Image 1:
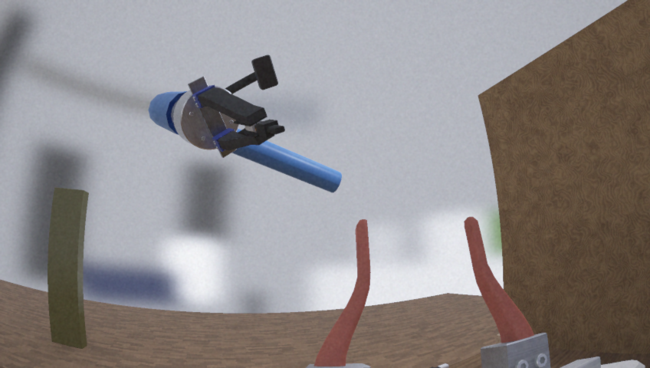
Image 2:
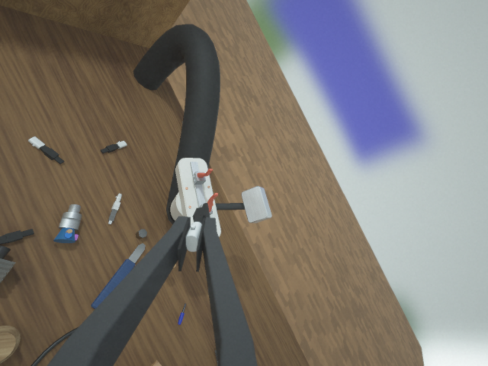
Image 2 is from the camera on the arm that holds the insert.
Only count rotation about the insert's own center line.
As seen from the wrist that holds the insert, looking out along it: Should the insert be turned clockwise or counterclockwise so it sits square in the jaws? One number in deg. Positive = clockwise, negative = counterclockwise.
10.5
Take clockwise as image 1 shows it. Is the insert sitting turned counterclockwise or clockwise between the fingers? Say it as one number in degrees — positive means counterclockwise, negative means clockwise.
-10.5
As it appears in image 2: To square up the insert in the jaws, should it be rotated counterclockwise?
no
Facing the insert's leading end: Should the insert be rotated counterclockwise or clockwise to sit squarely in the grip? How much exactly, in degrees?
10.5 deg counterclockwise
